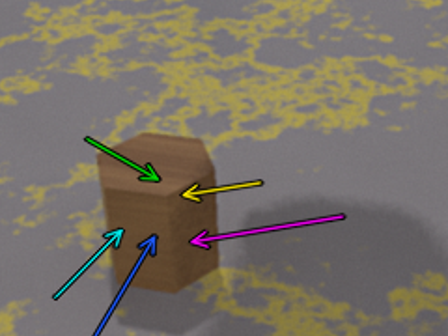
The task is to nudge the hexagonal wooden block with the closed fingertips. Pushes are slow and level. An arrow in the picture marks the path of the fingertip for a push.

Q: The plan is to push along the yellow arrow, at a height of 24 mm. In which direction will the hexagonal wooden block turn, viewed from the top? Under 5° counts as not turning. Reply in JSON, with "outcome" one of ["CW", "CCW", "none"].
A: {"outcome": "none"}
